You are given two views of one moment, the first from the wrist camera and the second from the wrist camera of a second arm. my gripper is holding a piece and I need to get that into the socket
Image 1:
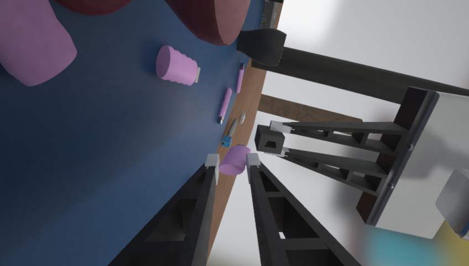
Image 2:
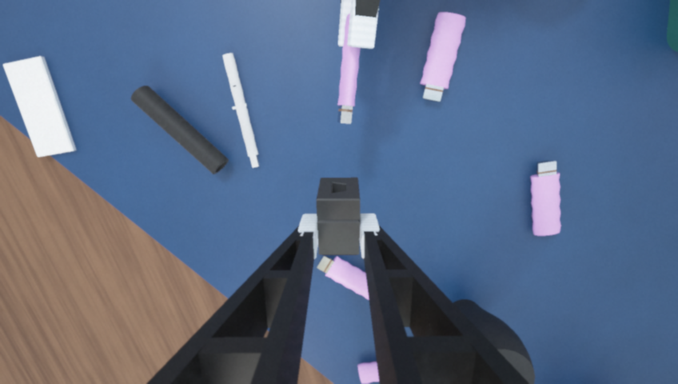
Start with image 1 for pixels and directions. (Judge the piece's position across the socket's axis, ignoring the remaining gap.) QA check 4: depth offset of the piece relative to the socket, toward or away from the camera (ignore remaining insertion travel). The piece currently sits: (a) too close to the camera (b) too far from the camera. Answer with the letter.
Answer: a
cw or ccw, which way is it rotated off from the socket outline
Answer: ccw
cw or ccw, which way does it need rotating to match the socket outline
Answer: cw
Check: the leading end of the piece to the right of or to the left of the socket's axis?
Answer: left
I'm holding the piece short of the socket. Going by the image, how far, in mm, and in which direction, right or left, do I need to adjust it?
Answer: 21 mm, right
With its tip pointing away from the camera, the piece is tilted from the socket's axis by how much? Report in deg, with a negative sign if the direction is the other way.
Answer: 10
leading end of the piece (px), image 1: (241, 147)
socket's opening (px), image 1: (270, 144)
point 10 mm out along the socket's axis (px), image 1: (273, 150)
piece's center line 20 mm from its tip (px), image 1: (236, 157)
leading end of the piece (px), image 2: (344, 123)
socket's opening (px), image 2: (338, 187)
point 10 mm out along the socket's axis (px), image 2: (338, 161)
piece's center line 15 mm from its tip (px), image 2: (348, 84)
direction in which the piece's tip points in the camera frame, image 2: [-0.09, 0.97, 0.24]
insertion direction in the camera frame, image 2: [0.01, 0.90, 0.43]
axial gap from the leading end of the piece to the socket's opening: 18 mm
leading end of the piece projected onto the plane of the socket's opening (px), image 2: (344, 164)
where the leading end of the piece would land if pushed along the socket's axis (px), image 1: (240, 137)
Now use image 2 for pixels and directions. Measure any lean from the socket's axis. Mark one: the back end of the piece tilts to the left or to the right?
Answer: right
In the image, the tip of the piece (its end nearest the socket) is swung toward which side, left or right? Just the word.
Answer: left
